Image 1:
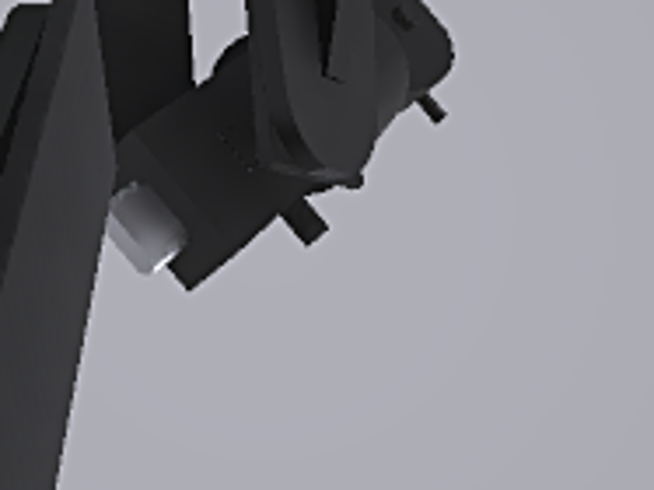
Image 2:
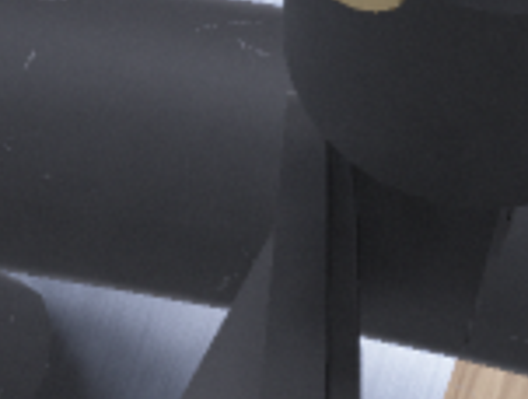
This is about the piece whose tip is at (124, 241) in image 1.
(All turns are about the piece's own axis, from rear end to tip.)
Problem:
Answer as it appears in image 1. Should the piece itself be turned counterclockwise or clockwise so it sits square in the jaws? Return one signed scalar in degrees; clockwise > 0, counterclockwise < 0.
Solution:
22
